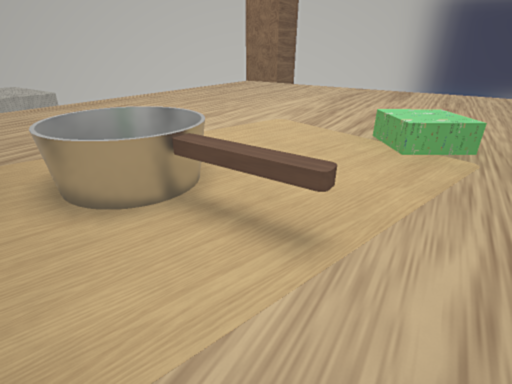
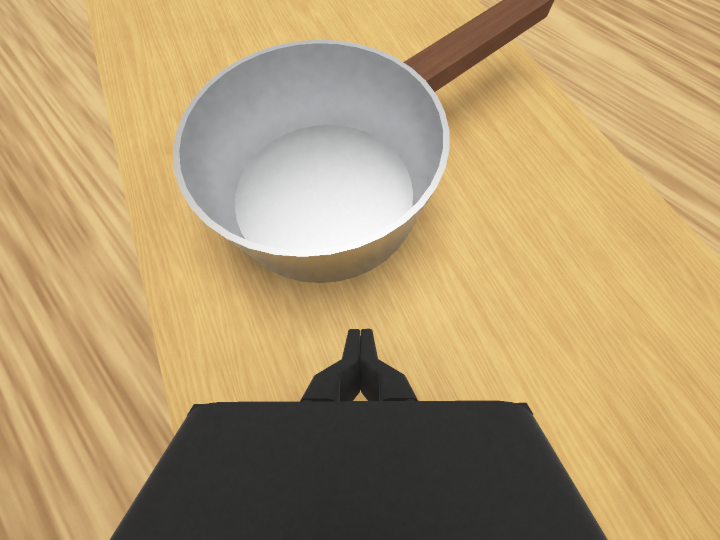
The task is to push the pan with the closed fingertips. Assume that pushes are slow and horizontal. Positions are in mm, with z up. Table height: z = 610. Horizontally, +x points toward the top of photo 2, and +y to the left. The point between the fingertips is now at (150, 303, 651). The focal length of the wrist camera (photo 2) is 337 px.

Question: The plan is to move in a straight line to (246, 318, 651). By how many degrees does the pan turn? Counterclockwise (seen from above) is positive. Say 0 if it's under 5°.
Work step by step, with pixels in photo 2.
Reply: The push goes from (360, 345) to (334, 184).
In photo 2, it goes mostly up.
The center of mass is at (330, 169). Projected to the push's height, it's at (327, 150).
The push's line passes through the center of mass.
Pushing up, through the center of mass, slides it with almost no turn.
Answer: 0
